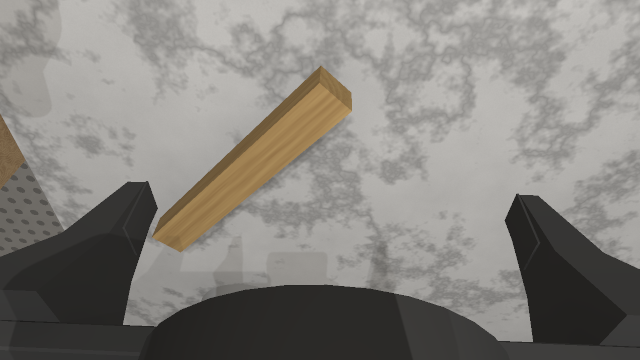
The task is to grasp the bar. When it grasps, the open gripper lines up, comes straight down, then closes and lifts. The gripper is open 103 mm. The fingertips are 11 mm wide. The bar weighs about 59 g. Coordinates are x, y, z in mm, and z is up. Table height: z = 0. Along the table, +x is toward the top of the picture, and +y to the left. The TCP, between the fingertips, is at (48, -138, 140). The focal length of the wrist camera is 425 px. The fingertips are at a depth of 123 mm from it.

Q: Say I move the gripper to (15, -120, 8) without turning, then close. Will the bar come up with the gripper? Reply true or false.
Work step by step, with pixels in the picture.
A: Open fingertips: (213, 75) and (393, 79)
Their height above the table: 8 mm
Way in: clear.
The fingers overlap it by 12 mm from their tips.
They meet a corner or a slope.
That's too steep for friction to hold.
Answer: false
